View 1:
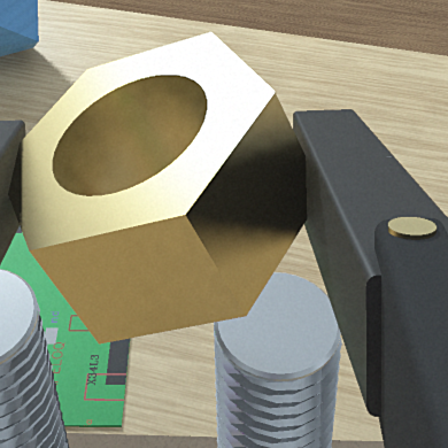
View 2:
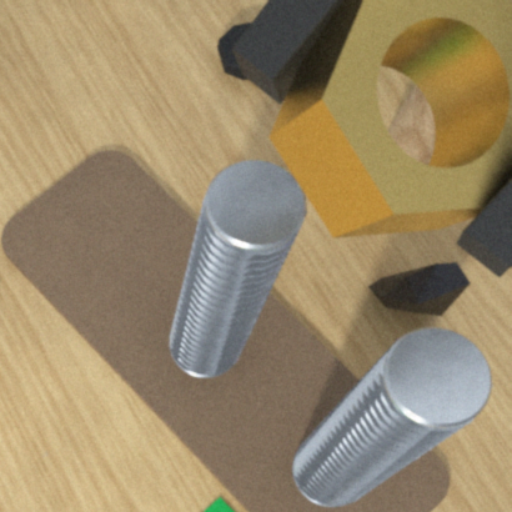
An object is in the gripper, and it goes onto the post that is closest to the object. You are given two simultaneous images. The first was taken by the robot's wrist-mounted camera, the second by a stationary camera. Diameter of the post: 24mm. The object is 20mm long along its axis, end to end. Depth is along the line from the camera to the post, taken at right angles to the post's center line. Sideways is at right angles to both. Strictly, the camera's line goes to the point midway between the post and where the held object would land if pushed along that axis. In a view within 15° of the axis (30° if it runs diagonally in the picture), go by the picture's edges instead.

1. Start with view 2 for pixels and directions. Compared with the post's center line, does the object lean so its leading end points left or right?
Left

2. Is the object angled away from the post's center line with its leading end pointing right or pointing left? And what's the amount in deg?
18.8° left

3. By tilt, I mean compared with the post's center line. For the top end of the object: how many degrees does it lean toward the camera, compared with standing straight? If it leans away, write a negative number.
+10.9°

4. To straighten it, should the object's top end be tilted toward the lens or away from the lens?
Away from the lens, 10.9 degrees.

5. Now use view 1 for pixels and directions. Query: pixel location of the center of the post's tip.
(277, 320)

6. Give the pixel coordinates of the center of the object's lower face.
(186, 226)

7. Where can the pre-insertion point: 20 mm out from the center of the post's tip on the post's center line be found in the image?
(279, 246)

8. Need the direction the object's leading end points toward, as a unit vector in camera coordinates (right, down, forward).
[0.40, 0.77, 0.49]

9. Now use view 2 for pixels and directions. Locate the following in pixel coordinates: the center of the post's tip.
(256, 202)

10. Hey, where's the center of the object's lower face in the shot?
(377, 131)

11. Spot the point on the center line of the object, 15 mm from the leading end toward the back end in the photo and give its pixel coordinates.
(424, 104)

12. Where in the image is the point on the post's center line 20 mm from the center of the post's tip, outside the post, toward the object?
(274, 150)

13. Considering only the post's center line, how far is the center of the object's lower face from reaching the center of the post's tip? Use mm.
34.1 mm

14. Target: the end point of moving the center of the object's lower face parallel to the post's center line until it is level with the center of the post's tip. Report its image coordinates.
(328, 223)

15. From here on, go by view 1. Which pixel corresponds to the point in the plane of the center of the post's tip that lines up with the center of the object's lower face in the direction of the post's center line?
(194, 358)
